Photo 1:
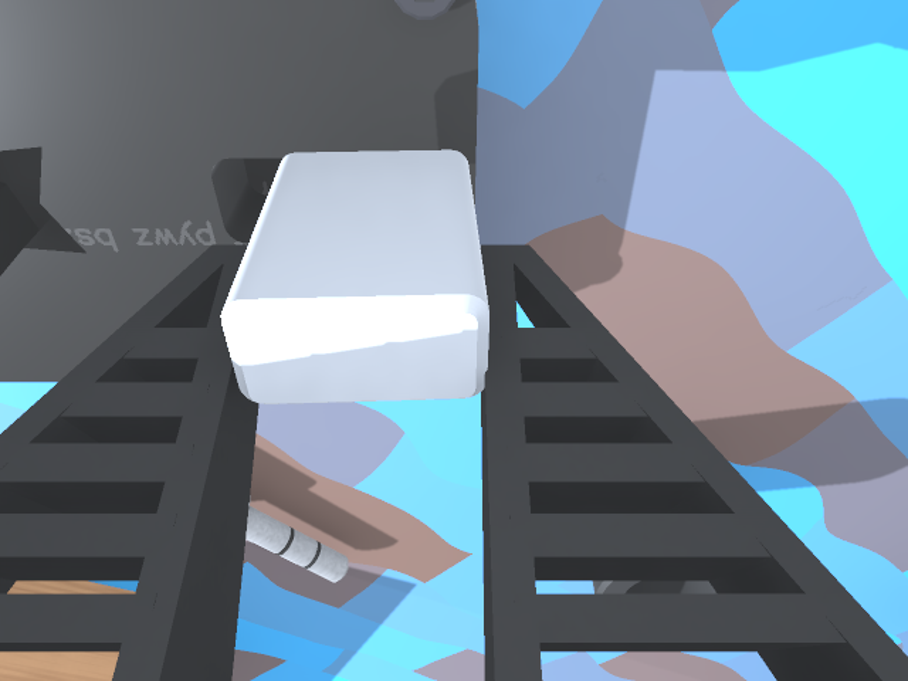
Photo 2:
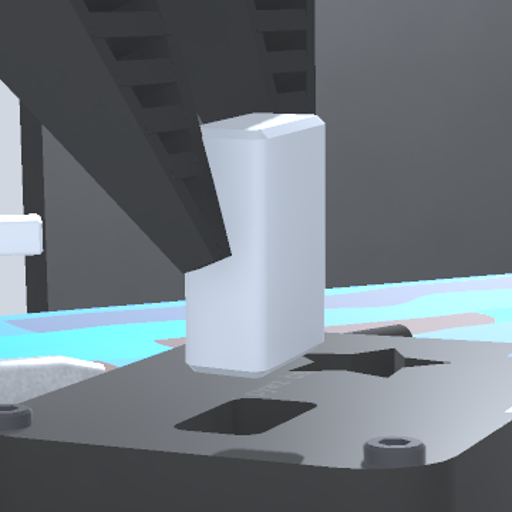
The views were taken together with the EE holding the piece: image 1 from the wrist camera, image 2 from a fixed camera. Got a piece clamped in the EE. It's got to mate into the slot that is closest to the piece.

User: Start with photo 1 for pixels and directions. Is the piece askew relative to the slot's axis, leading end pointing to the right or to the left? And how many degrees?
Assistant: left, 1.5°
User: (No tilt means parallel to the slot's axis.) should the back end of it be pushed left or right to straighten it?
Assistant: left
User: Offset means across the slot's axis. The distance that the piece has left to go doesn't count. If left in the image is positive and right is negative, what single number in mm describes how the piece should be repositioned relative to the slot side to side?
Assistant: +7.8 mm
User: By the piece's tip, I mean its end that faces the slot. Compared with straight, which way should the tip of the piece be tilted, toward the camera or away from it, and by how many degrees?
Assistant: Toward the camera, 2.8°
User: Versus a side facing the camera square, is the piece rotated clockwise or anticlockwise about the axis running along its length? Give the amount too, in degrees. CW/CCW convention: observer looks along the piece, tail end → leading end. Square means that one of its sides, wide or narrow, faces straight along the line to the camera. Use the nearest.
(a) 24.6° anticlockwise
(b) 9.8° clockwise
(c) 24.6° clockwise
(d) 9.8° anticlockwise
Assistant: d
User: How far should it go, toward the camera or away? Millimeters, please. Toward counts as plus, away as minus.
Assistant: -9.5 mm
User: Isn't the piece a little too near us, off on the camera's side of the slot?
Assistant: Yes
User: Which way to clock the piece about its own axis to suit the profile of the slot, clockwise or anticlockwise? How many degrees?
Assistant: 0.0°
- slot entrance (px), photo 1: (302, 203)
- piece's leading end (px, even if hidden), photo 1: (377, 193)
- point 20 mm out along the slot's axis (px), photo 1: (268, 300)
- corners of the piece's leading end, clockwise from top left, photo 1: (289, 157), (459, 154), (458, 226), (301, 229)
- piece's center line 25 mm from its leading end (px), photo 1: (361, 337)
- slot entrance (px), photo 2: (246, 415)
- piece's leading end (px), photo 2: (256, 359)
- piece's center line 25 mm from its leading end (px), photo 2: (255, 145)
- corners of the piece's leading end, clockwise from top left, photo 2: (191, 371), (255, 340), (318, 347), (258, 378)
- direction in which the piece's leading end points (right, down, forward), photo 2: [0.02, 0.98, 0.17]
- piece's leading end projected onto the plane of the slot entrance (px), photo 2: (258, 436)
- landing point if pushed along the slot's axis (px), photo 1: (384, 155)
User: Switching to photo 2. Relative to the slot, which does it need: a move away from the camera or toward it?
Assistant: away
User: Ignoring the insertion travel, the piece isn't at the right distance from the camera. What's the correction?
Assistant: Move it farther from the camera.
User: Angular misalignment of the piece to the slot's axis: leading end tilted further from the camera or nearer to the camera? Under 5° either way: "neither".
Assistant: neither
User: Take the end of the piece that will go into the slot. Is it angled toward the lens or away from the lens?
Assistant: Away from the lens
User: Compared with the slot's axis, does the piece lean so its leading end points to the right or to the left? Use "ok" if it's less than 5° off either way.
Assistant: ok
